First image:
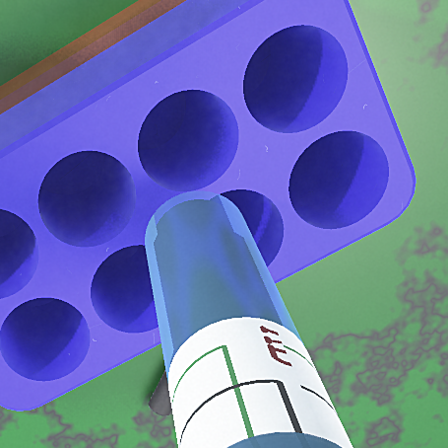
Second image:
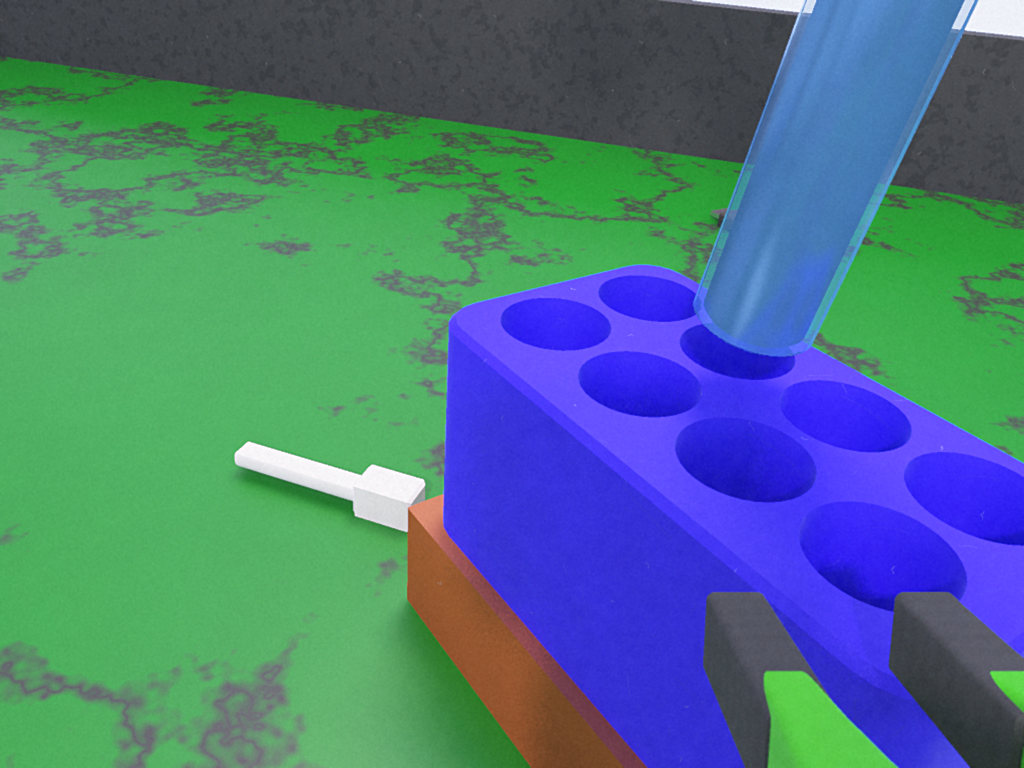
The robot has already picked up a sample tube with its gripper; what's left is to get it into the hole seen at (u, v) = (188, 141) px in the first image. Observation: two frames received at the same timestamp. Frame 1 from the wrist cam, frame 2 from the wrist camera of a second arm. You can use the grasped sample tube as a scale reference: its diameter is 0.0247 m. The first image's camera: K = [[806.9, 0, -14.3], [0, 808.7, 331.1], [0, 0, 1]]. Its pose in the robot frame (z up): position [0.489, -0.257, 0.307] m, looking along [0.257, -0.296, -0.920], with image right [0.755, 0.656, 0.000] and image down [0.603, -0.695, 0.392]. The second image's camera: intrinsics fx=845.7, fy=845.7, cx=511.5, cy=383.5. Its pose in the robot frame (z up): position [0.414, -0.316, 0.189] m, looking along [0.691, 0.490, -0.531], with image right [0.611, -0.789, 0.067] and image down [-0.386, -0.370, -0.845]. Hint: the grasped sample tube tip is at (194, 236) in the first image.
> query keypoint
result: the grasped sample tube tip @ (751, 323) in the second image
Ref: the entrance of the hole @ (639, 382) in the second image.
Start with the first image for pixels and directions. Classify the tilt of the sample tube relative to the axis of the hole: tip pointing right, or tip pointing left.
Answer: Right

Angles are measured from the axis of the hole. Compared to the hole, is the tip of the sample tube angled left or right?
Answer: Right.

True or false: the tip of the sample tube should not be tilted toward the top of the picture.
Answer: True

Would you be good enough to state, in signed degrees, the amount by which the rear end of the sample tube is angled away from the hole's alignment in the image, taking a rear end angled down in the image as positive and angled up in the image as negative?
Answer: +6°

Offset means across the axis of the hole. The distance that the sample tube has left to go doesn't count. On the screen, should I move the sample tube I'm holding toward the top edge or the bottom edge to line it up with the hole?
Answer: top

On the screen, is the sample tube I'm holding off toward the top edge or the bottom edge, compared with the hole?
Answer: bottom
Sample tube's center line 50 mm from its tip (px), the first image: (225, 334)
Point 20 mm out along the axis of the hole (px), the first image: (207, 157)
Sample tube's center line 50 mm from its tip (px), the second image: (855, 77)
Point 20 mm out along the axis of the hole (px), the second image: (654, 296)
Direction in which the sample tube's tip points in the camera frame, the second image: [-0.18, 0.78, 0.61]
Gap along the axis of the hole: 14.5 mm
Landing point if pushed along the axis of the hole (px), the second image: (736, 384)
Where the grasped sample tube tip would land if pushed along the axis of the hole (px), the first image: (181, 221)
